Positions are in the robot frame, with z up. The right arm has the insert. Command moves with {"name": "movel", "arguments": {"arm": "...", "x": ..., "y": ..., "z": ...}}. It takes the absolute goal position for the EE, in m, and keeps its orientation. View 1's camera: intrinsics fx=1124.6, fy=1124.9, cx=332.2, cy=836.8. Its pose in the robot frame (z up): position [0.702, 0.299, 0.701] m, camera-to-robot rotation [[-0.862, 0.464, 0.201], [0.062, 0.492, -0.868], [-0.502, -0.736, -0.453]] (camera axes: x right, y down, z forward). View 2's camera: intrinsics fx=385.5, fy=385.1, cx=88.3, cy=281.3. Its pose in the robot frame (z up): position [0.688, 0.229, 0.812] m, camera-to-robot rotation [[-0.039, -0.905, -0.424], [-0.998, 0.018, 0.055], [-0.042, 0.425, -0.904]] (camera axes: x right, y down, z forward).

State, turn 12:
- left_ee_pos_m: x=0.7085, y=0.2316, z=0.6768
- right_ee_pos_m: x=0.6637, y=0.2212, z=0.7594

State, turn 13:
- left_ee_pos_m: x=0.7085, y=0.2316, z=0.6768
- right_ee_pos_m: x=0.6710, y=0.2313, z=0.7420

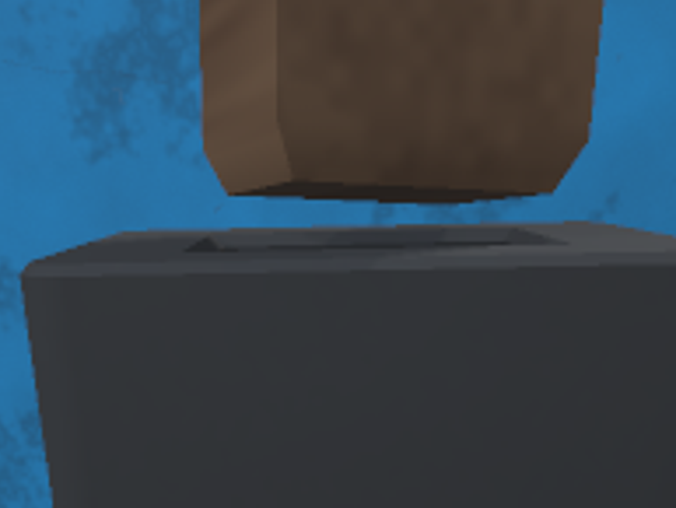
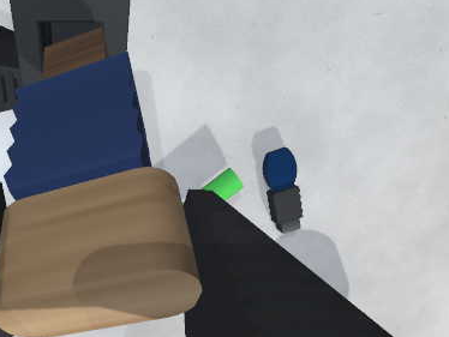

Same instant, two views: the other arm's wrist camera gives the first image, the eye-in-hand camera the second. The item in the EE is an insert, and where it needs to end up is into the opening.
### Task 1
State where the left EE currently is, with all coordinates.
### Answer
x=0.7085, y=0.2316, z=0.6768
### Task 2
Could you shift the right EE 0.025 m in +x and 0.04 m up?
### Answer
{"name": "movel", "arguments": {"arm": "right", "x": 0.6960, "y": 0.2313, "z": 0.7820}}
